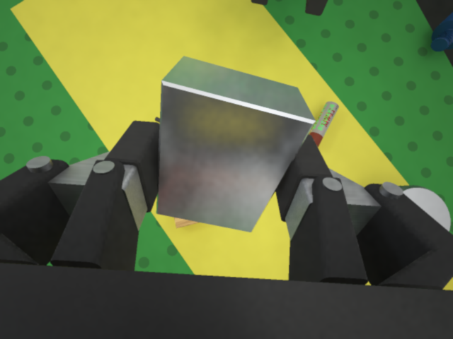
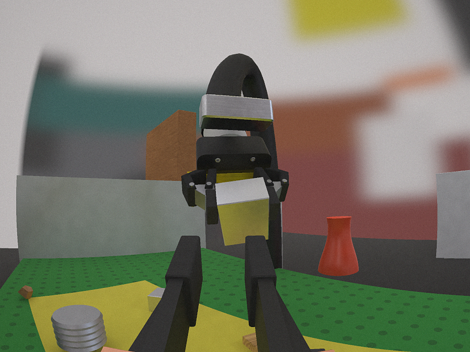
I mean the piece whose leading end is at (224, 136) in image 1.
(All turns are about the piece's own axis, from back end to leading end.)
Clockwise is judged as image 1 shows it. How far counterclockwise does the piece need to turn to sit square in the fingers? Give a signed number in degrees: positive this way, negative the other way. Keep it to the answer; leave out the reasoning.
9

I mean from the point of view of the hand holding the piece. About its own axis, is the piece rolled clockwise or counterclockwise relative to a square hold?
Clockwise

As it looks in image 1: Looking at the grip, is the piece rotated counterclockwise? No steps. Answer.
No

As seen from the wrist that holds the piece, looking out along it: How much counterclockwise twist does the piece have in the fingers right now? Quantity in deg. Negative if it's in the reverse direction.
-9
